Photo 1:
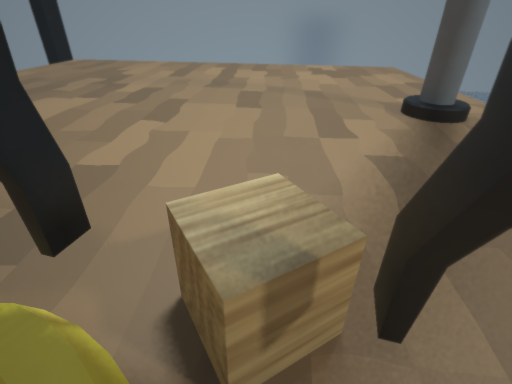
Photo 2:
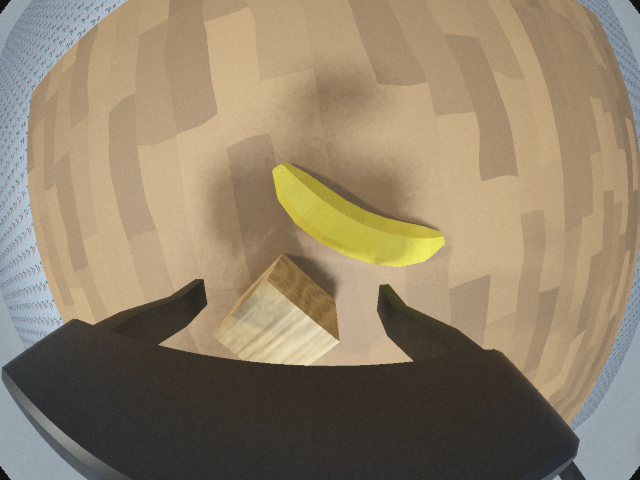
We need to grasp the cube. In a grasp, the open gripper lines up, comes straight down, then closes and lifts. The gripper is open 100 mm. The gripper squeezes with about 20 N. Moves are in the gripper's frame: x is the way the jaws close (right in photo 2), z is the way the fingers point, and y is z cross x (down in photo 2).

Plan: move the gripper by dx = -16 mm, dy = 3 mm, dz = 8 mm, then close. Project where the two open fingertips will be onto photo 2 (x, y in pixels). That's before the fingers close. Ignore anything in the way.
(190, 288) and (348, 296)

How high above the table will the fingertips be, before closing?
43 mm

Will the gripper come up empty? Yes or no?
Yes
